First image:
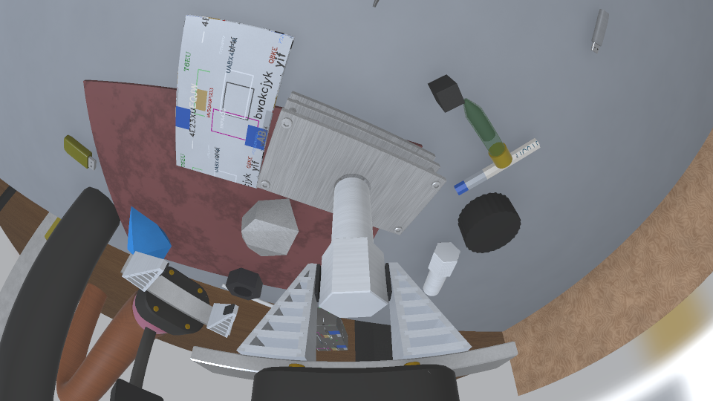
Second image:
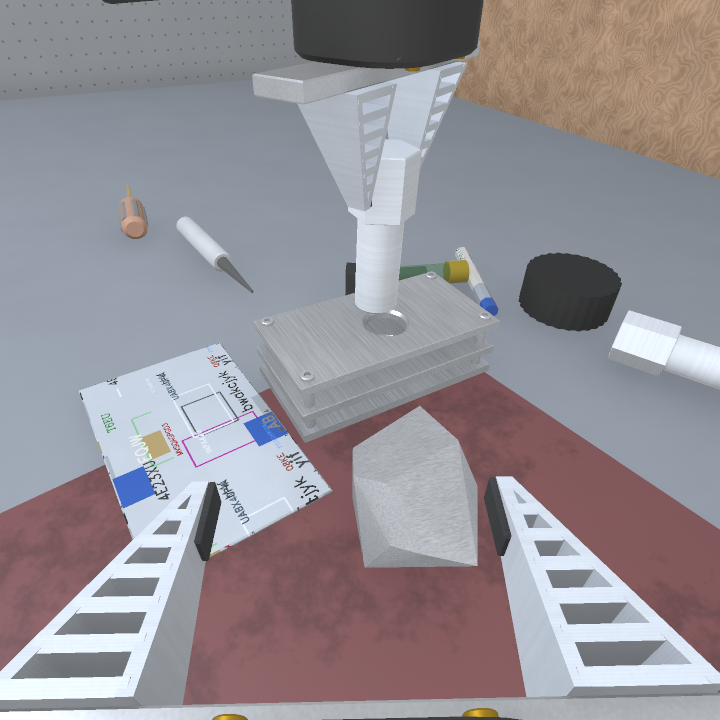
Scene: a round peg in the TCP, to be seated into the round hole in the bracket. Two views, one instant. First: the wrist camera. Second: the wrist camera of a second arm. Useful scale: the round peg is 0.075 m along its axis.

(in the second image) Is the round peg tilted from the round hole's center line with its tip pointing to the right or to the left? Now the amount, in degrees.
Left, 1°
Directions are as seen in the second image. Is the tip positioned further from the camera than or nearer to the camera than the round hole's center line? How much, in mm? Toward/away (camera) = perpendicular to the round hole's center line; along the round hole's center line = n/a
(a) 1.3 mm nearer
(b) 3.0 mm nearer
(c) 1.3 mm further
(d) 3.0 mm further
d
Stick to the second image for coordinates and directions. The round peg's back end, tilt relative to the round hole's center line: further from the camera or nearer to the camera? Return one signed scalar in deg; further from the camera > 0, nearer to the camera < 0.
-1
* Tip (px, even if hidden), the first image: x=351, y=189
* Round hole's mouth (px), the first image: x=352, y=188
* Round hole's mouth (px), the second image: x=385, y=322
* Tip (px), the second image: x=375, y=304
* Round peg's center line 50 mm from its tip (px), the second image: x=381, y=207
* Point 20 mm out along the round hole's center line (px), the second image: x=388, y=287
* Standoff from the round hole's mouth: 8.1 mm
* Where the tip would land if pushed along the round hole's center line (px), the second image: x=374, y=318
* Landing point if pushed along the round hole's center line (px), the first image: x=351, y=180
